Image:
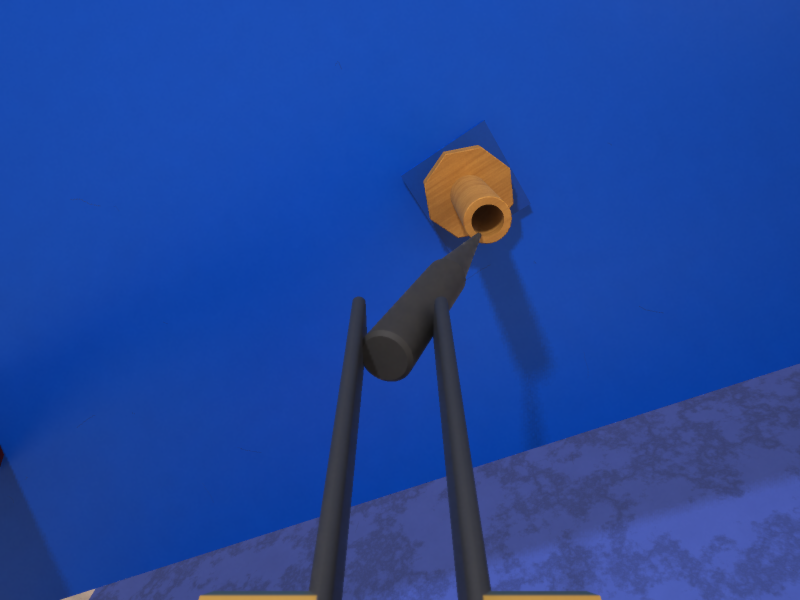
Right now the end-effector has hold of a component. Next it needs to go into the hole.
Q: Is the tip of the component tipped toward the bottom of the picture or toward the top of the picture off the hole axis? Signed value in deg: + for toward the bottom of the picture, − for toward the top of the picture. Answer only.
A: 0
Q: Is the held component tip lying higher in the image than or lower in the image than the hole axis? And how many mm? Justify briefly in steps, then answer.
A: Tip at (478, 235), hole at (487, 220)
Gap along the axis ≈ 0.5 mm
Pushed straight in, it lands at (478, 235)
Its miss has a component of 14.5 px toward the bottom of the picture
Scale that way ≈ 2.39 px/mm
Offset = 14.5 / 2.39 = 6.1 mm
=> 6.1 mm lower
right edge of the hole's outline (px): (504, 220)
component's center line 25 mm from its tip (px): (465, 252)
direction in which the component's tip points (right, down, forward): [0.33, -0.37, 0.87]
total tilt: 19 degrees
